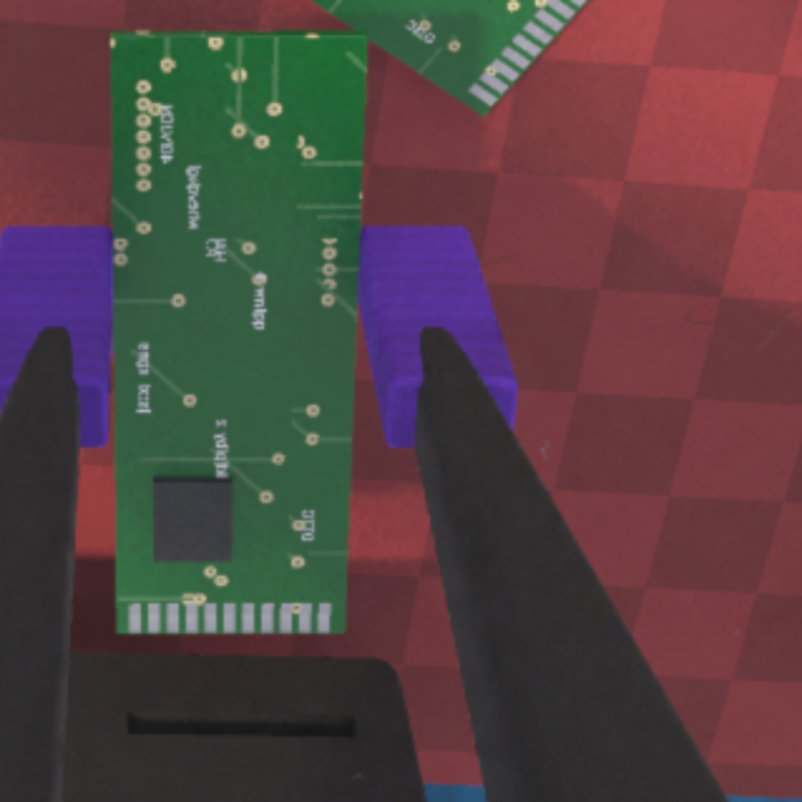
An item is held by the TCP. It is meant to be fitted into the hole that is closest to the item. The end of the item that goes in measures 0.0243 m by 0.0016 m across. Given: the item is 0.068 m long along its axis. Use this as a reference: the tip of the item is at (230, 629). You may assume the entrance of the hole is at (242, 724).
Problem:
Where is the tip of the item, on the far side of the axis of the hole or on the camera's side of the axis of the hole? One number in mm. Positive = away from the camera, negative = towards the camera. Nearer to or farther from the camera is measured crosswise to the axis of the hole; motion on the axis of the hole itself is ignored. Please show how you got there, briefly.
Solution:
Tip at (230, 629), hole at (242, 724)
Gap along the axis ≈ 15.7 mm
Pushed straight in, it lands at (219, 739)
Its miss has a component of 18.9 px towards the camera
Scale that way ≈ 7.43 px/mm
Offset = 18.9 / 7.43 = 2.5 mm
Answer: -2.5
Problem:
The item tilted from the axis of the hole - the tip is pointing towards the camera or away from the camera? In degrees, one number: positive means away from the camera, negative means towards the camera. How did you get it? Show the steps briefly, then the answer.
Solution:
If it were straight, the item would be seen about 45° from end-on
It's seen about 50° from end-on
Its back end leans 50 - 45 = 5° away from the camera, so its tip points towards the camera
Answer: -5
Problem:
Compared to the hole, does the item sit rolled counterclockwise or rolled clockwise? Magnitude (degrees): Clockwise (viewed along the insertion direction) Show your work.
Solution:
Across its tip, its midline runs from (116, 630) to (343, 629)
Matched to the hole, that would run from (116, 632) to (343, 626)
So it's rolled about 2° clockwise
Answer: Clockwise, 2°
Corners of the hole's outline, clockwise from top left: (127, 711), (354, 715), (358, 737), (127, 733)
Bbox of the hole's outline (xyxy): [127, 711, 358, 737]
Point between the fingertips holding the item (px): (234, 255)
